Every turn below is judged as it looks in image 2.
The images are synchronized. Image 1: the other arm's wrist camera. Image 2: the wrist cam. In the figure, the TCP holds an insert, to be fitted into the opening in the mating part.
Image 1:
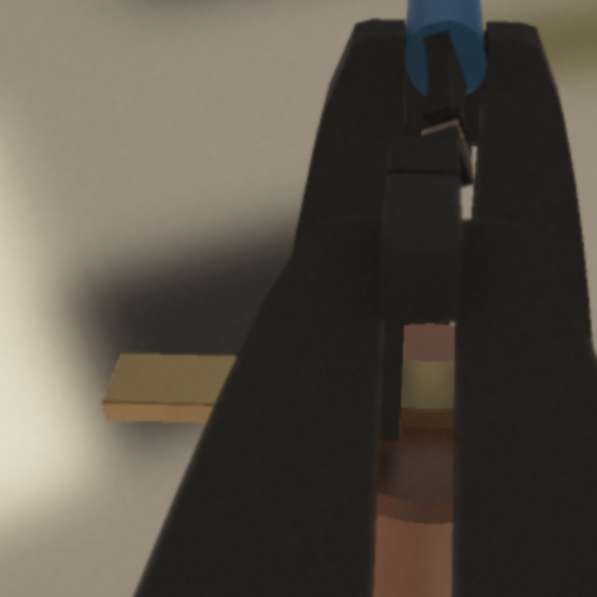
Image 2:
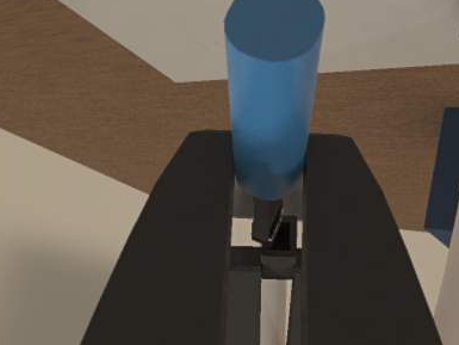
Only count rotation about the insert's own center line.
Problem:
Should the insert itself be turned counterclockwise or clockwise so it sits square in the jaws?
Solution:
counterclockwise
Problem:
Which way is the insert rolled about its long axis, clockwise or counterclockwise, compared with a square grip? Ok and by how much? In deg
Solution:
clockwise, 21°
